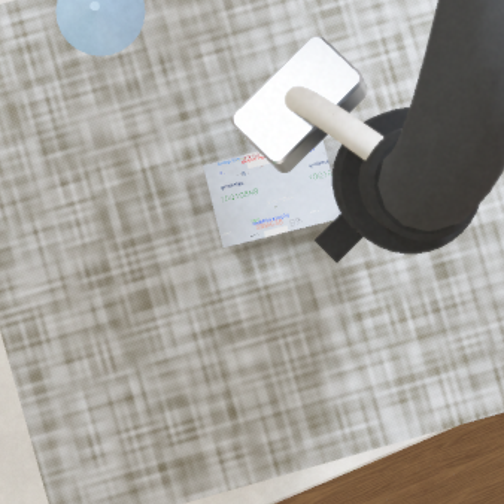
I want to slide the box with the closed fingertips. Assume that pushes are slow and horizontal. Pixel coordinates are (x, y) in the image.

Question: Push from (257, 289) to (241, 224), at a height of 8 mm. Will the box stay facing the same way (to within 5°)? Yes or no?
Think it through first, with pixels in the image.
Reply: In the image, it goes mostly up.
The center of mass is at (273, 192).
The push's line passes left of the center of mass.
Pushing up, left of the center of mass, turns it clockwise.
Answer: No
